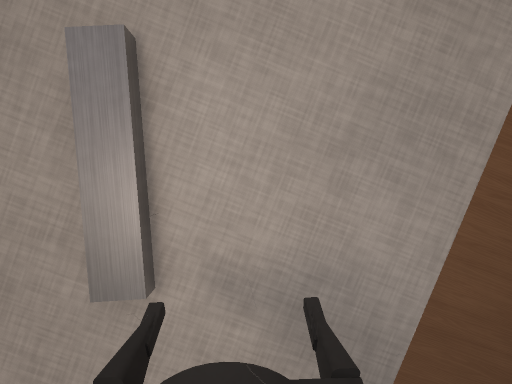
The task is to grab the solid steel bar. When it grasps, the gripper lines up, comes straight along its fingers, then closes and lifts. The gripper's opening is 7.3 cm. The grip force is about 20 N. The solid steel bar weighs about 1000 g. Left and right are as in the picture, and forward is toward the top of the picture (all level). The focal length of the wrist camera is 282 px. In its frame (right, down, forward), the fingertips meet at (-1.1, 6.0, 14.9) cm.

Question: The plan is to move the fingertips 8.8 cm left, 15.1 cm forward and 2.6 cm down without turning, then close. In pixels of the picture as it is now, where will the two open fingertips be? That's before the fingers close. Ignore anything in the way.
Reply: (20, 34) and (147, 32)

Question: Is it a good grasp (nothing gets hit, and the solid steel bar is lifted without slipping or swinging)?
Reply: No.

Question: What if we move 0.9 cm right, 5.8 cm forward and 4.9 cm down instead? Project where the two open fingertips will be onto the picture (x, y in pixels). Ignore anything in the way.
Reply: (198, 192) and (304, 190)

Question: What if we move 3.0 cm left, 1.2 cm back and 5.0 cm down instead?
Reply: (144, 290) and (247, 287)

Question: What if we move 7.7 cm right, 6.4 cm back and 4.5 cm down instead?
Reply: (296, 365) and (399, 361)
